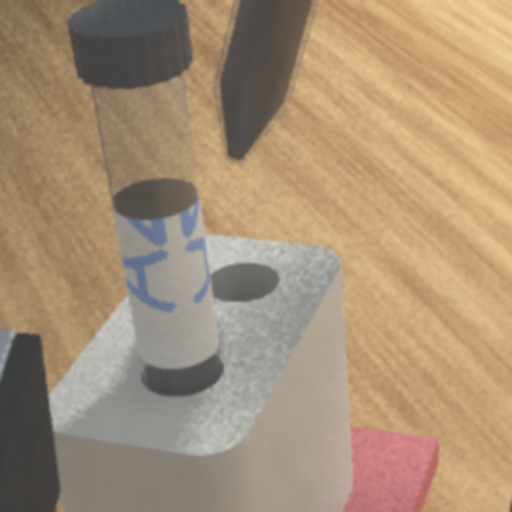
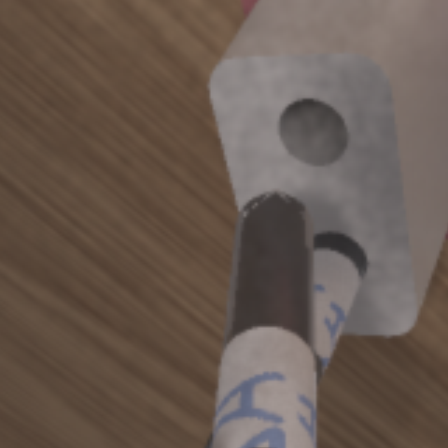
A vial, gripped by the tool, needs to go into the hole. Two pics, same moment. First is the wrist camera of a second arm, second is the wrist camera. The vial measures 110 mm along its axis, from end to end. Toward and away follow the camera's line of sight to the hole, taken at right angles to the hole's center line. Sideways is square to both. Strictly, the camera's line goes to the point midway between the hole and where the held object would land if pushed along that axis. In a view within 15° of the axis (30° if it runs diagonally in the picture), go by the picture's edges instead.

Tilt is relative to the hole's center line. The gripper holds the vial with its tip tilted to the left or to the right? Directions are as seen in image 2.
The tip is tilted to the left.
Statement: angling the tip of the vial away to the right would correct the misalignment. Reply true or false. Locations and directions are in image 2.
true
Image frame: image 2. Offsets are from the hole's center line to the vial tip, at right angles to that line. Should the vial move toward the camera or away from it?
away
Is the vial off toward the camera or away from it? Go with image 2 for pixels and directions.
toward
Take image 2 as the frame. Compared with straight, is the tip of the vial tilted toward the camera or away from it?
The tip is tilted 17° away from the camera.
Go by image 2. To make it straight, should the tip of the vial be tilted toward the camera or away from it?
The tip should be tilted 17° toward the camera.
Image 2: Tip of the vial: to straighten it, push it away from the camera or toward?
Toward
